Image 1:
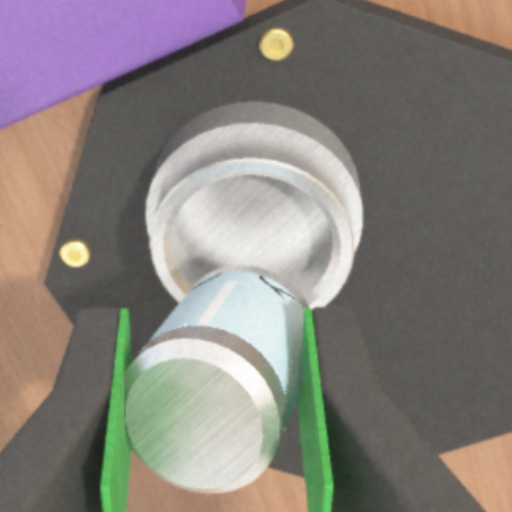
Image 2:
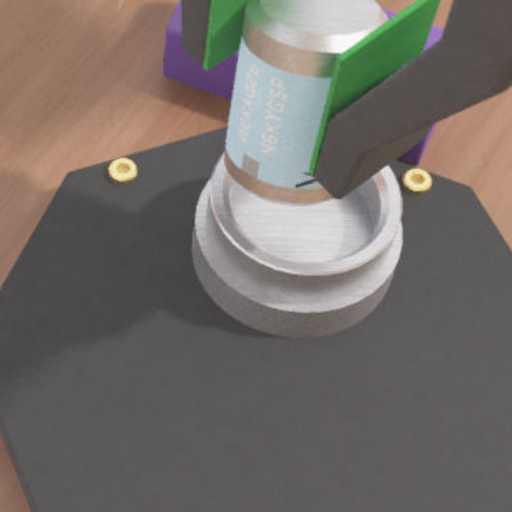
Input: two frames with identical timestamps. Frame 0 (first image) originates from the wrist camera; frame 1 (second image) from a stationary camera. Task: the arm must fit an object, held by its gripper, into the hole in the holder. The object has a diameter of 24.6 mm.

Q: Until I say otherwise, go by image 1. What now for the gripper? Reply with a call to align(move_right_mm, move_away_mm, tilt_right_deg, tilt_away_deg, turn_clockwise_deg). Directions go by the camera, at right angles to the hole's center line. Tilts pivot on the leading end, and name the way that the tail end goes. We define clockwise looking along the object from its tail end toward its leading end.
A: align(-0.8, -7.5, 12, 13, 0)
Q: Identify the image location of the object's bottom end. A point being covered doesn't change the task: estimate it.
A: (250, 327)
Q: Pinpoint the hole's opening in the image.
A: (251, 249)
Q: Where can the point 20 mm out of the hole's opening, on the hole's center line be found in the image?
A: (246, 316)
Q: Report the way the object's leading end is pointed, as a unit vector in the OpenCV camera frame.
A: [0.26, -0.25, 0.93]
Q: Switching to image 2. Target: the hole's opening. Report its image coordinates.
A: (305, 194)
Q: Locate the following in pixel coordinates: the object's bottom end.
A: (288, 173)
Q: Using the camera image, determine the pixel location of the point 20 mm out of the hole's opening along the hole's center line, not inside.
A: (321, 128)
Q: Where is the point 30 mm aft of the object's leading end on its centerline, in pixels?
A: (315, 29)
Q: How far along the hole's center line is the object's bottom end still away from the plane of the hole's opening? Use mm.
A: 13 mm
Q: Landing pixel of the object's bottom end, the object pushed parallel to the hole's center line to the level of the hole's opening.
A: (279, 215)
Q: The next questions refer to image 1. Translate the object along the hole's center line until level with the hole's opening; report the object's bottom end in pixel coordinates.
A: (253, 283)
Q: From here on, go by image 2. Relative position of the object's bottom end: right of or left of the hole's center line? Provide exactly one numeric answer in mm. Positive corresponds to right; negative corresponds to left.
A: -4
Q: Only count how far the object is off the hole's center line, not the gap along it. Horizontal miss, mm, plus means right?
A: -4 mm
